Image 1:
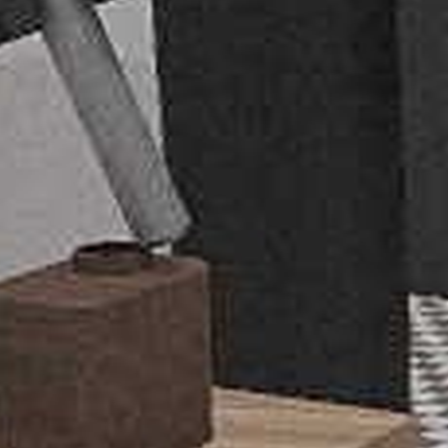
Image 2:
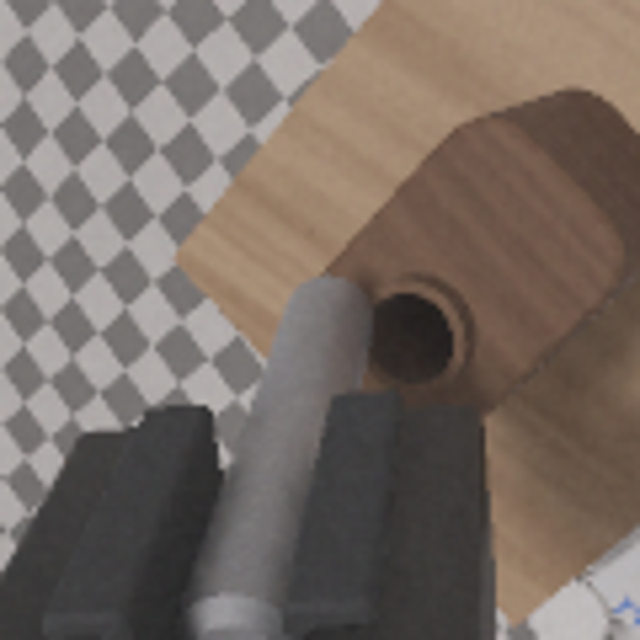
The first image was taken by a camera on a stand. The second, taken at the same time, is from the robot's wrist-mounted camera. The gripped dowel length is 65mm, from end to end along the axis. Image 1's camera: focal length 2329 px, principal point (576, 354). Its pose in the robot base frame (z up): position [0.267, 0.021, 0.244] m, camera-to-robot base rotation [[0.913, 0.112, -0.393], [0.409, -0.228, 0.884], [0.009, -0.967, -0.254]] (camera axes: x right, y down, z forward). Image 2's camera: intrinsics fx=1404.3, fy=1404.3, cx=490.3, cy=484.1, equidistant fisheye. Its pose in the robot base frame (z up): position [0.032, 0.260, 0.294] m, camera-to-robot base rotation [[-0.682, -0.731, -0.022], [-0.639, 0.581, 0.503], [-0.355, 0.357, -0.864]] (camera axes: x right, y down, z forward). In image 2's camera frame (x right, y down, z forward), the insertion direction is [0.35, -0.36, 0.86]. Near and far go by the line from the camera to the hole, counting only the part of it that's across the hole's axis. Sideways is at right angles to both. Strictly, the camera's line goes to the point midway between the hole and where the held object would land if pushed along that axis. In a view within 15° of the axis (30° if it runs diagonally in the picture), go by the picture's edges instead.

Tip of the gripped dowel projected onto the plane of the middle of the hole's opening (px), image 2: (336, 309)
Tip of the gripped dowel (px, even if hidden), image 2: (330, 312)
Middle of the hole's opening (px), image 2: (409, 338)
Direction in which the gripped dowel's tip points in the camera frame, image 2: [0.00, -0.47, 0.88]
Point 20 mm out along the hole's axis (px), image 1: (106, 128)
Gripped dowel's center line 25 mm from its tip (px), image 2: (303, 410)
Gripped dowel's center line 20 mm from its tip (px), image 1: (116, 129)
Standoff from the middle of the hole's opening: 0.001 m
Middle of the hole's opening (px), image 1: (111, 249)
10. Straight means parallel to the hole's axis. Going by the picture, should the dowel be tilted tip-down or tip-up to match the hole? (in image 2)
tip-down
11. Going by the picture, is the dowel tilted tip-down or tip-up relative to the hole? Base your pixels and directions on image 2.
tip-up
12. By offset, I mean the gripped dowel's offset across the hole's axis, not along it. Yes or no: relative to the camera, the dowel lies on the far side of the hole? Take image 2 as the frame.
Yes
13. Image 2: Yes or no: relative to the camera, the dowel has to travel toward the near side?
Yes
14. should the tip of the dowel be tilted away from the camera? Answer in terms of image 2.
no
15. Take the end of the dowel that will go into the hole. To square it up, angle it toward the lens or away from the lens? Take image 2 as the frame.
Toward the lens
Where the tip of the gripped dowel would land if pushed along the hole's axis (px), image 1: (167, 249)
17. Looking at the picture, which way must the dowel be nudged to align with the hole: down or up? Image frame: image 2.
Down
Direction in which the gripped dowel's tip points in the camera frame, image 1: [0.36, 0.89, 0.27]
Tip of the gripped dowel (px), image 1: (166, 241)
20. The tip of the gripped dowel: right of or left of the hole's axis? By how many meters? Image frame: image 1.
0.009 m right
